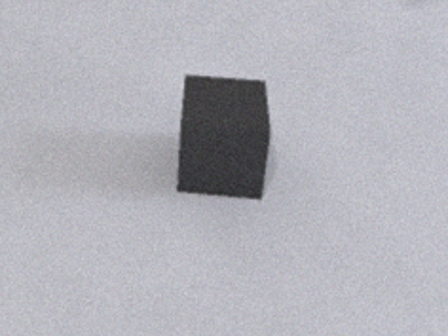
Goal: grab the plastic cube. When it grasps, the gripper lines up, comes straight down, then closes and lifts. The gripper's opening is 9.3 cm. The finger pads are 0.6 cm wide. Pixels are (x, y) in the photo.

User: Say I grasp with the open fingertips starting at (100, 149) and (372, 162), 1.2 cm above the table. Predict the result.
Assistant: It's held firmly, and lifts cleanly.
